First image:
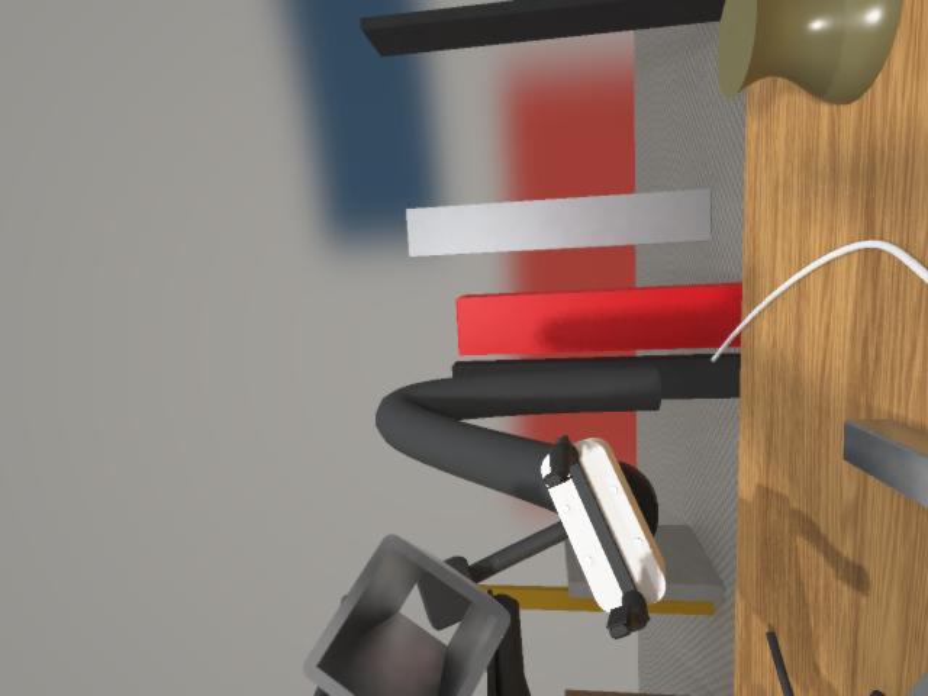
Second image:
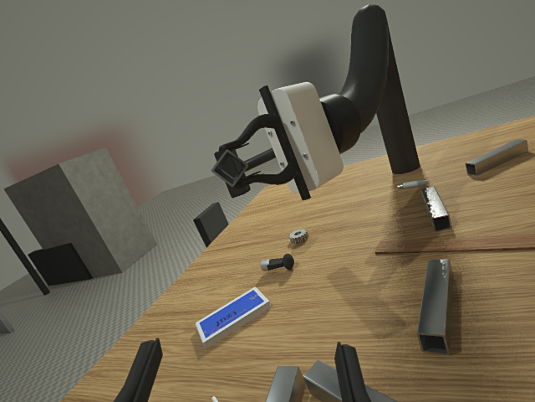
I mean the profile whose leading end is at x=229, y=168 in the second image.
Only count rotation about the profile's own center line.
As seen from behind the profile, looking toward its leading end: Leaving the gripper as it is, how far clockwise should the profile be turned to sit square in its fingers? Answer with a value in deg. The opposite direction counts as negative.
-31

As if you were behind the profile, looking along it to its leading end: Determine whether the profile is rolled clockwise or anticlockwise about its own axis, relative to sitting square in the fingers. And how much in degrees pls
31° clockwise
